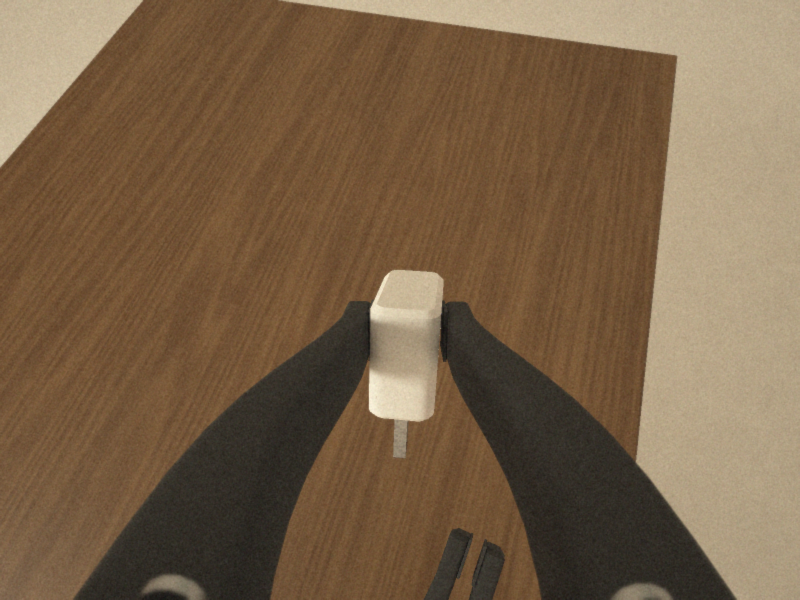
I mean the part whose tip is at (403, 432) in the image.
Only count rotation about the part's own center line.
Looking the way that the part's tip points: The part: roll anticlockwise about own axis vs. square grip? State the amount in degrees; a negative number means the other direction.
-5

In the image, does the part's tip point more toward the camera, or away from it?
Away

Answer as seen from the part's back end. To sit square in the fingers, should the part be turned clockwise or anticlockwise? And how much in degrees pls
5 degrees anticlockwise

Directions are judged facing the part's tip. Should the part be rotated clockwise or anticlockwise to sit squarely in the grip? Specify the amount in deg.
5 degrees clockwise
